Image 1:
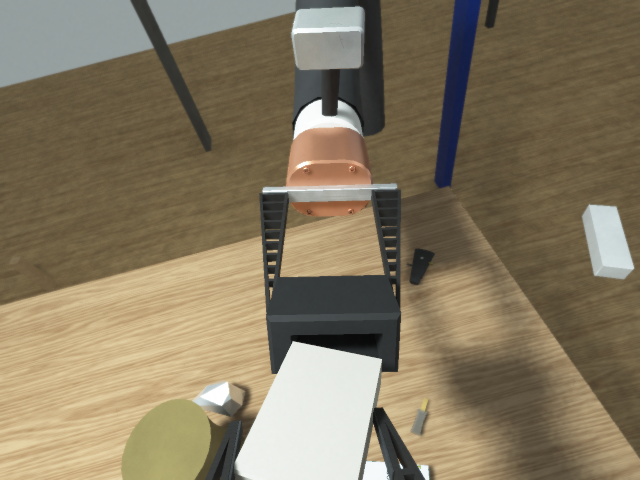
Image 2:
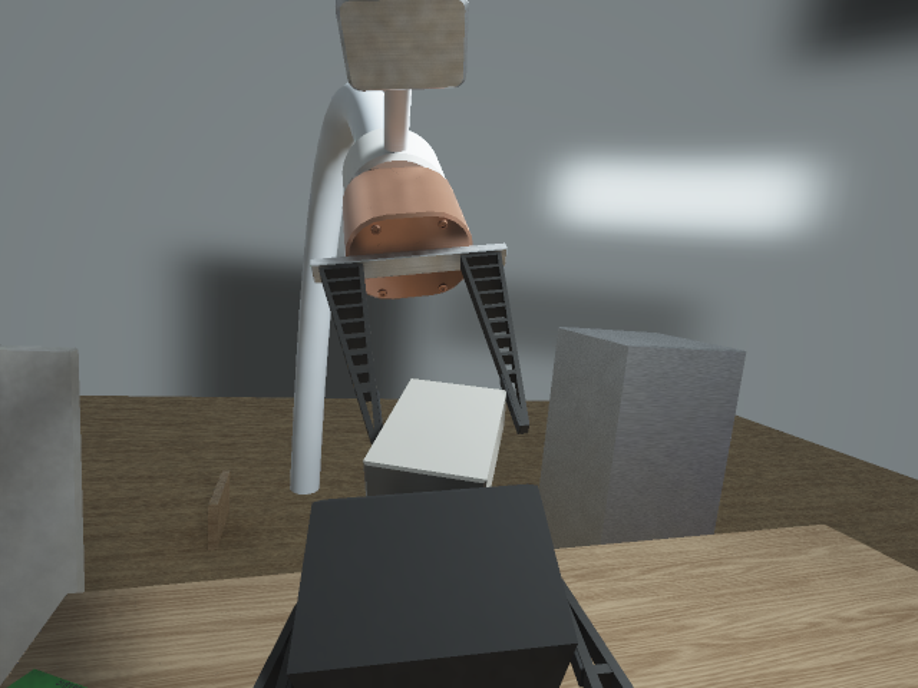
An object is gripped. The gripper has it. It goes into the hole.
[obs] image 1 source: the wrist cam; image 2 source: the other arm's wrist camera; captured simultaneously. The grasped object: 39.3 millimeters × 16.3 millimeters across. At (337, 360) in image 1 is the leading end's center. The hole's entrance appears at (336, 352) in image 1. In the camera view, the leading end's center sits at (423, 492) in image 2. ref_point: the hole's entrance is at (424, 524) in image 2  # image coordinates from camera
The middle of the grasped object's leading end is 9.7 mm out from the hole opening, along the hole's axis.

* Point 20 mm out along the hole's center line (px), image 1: (338, 382)
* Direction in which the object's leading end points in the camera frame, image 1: [0.29, -0.54, 0.79]
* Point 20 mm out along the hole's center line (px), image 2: (422, 470)
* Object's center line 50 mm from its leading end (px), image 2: (455, 407)
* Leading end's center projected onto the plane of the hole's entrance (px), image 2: (424, 520)
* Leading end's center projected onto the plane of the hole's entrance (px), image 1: (336, 347)
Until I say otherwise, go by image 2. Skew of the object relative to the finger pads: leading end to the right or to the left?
Left
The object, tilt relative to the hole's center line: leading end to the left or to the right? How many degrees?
Left, 17°
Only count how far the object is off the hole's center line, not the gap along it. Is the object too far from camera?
No
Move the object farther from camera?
Yes
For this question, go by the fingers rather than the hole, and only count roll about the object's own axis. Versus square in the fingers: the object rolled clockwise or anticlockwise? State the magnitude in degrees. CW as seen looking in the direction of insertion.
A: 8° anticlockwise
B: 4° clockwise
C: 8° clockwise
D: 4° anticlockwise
D
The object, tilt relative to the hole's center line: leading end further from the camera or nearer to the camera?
Nearer
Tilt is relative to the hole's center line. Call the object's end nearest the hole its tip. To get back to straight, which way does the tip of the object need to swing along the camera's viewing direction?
Away from the camera
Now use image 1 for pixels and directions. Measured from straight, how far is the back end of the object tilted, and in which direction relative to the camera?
13°, away from the camera
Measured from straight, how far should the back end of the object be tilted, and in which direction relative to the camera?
13°, toward the camera
